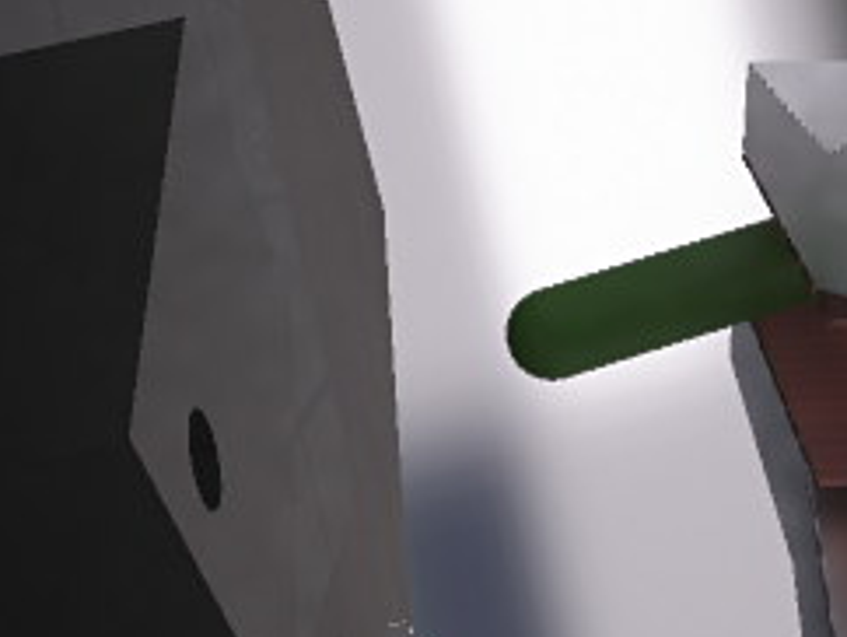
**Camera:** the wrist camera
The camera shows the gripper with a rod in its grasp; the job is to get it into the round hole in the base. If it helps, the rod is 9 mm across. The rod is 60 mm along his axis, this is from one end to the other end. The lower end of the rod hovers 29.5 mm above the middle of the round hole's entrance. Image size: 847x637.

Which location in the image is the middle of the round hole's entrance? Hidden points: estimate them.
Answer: (205, 459)

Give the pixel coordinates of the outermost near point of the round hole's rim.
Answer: (191, 463)

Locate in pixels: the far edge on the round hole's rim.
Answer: (218, 455)

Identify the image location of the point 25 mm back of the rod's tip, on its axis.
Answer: (753, 271)

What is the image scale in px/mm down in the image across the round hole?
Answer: 11.0

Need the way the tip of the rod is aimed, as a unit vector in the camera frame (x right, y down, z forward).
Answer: [-0.96, 0.28, -0.09]

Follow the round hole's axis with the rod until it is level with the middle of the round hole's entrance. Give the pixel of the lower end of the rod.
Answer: (199, 426)

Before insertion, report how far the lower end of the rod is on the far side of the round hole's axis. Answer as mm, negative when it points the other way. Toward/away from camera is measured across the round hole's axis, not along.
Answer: 0.1

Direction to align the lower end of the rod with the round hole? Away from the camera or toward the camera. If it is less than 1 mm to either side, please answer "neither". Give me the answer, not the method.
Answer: neither

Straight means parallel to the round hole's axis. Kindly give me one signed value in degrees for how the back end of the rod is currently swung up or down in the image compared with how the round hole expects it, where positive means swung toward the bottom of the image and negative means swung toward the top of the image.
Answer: -3°

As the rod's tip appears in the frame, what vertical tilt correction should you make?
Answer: Tip tilted up

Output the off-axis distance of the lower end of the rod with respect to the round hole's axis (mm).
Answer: 3.1 mm
